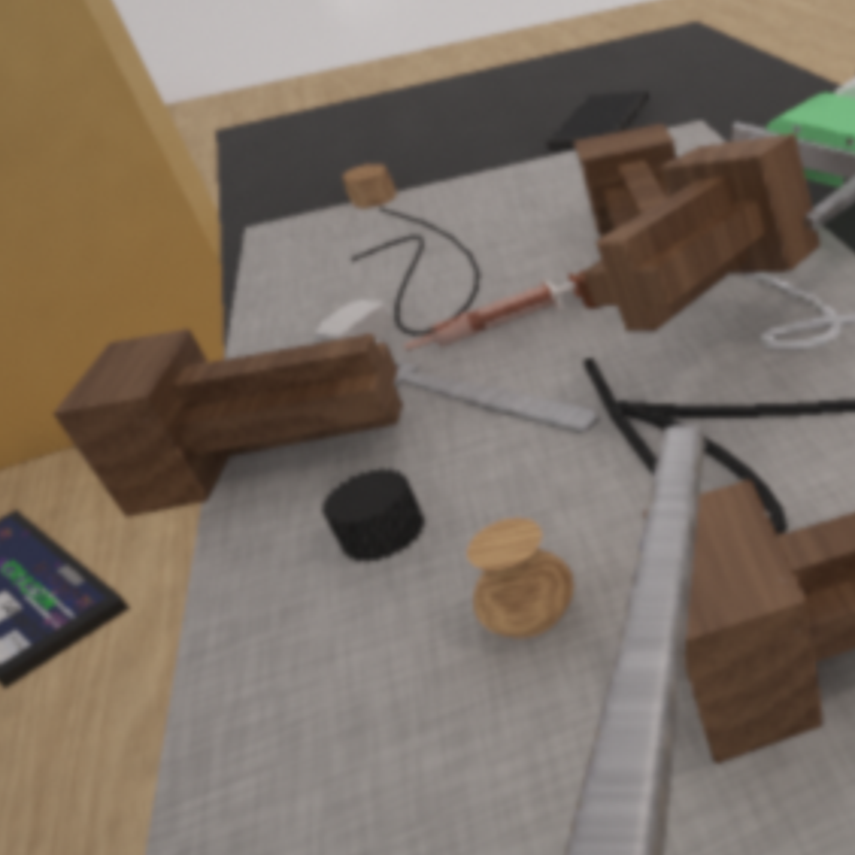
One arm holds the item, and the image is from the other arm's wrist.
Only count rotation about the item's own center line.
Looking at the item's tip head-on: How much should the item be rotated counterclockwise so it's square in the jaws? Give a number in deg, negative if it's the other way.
-18
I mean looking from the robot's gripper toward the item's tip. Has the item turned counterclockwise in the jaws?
No
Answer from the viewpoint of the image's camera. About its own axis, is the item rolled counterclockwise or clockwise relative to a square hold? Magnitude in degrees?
Counterclockwise, 18°
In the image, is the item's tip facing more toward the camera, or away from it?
Toward
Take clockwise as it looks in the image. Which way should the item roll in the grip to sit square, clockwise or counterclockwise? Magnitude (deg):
Clockwise, 18°
